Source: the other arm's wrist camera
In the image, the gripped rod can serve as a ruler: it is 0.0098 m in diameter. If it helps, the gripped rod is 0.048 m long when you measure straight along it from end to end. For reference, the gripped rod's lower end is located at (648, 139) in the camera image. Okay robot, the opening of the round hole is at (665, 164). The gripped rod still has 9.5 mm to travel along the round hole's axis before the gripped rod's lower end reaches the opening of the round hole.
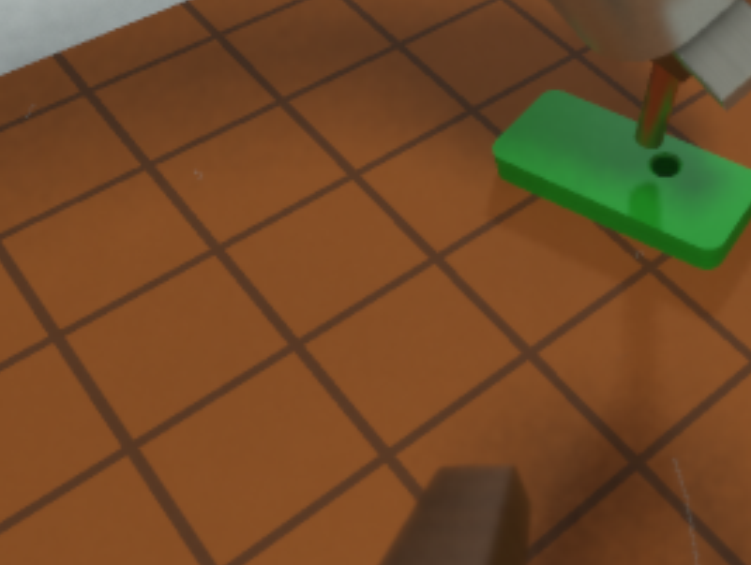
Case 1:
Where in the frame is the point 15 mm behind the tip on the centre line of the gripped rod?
(658, 104)

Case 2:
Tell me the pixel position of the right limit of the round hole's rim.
(679, 165)

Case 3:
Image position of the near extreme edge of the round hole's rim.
(665, 175)

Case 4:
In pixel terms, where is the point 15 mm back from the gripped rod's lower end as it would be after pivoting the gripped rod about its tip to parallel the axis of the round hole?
(648, 104)

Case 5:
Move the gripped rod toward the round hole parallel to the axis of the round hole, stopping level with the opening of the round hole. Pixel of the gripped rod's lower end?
(649, 159)

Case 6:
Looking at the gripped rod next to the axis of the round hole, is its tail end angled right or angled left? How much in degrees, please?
13 degrees right

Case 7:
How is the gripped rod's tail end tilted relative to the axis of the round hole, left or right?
Right

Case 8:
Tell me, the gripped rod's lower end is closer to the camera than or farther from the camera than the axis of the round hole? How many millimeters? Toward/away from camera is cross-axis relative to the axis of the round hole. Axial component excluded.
3 mm farther

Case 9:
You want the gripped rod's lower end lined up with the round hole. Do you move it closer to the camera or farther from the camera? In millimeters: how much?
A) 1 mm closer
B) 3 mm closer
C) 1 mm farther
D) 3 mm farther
B
